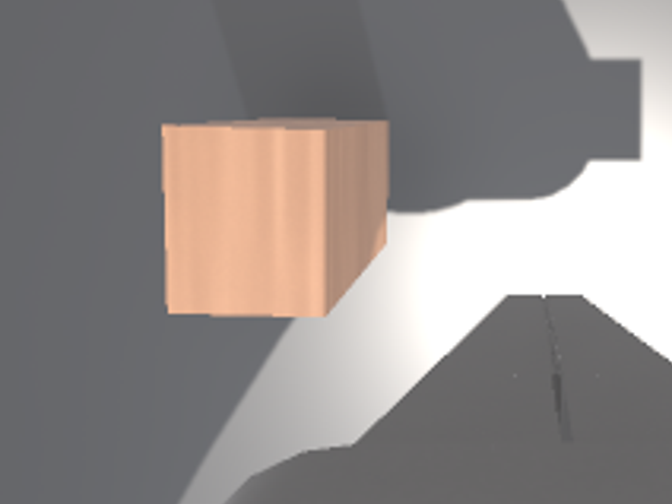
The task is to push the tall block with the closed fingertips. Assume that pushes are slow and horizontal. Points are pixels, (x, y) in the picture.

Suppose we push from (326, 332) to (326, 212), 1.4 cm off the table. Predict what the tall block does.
It slides along with almost no turn.
